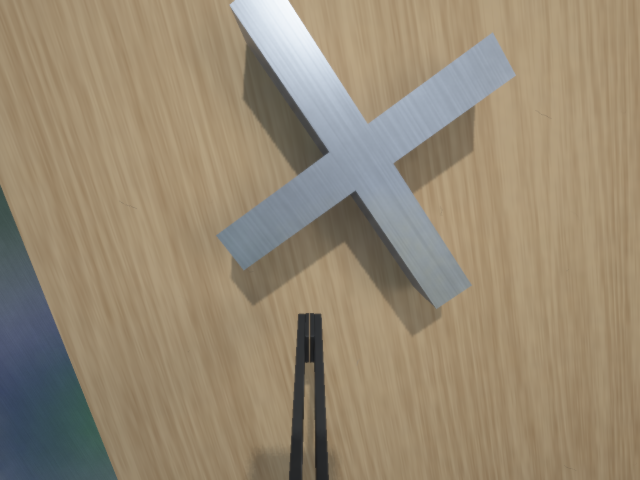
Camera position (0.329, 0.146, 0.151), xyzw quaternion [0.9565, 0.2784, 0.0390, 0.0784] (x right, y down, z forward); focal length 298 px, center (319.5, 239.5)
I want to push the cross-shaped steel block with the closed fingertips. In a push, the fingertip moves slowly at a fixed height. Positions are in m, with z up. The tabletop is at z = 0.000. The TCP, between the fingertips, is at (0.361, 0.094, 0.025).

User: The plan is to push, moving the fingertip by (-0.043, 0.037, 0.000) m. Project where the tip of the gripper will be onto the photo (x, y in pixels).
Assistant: (268, 205)

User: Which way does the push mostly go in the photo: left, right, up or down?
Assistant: up

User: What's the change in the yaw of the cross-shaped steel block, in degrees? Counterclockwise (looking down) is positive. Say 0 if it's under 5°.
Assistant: -17

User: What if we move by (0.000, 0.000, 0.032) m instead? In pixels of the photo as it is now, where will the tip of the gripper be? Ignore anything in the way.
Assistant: (309, 367)

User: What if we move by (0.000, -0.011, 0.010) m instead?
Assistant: (295, 357)
